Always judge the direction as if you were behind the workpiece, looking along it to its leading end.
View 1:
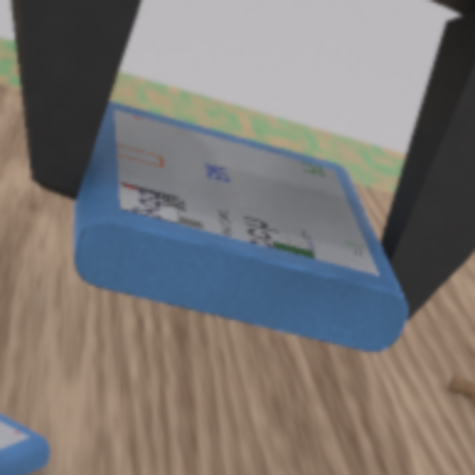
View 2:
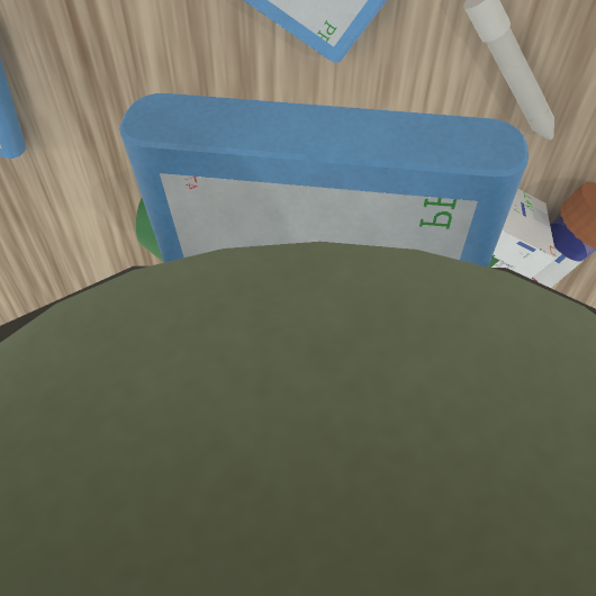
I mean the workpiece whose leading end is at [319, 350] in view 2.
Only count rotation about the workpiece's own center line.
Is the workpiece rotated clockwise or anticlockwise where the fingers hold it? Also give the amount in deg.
7 degrees clockwise
